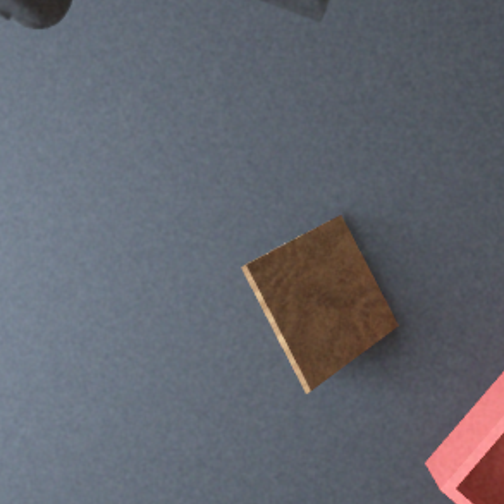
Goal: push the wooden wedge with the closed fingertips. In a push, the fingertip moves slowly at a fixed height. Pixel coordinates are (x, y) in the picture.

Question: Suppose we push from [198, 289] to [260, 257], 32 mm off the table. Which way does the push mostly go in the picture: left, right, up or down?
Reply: right

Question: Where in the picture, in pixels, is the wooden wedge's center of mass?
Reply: [309, 304]

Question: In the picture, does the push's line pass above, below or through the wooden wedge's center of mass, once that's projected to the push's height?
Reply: Above it

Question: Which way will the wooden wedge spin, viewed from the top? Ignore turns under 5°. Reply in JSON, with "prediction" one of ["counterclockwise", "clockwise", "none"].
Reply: {"prediction": "clockwise"}
